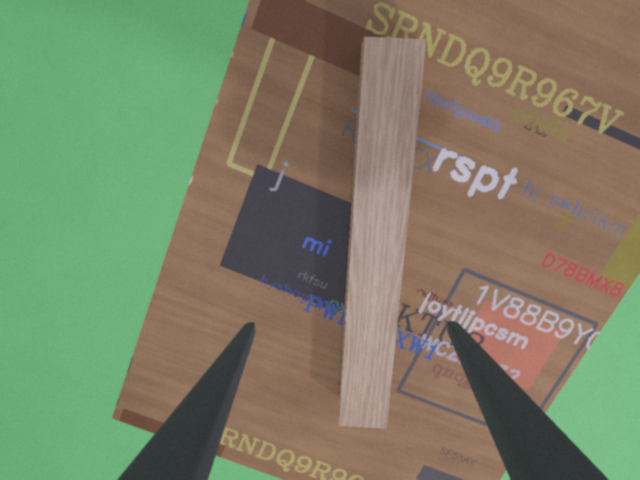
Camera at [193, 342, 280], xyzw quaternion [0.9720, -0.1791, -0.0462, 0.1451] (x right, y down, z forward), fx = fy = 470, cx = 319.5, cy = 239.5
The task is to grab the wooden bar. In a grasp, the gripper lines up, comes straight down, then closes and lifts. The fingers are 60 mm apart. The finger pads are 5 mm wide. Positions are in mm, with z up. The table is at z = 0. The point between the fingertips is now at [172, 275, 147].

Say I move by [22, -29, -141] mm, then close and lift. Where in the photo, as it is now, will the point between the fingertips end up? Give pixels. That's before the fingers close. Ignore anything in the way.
[394, 245]

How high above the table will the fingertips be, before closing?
7 mm

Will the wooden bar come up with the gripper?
Yes.

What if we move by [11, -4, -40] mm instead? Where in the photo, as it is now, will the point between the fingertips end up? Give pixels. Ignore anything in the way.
[376, 279]

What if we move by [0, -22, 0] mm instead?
[374, 384]

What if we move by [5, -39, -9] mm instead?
[401, 404]

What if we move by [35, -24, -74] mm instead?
[435, 271]
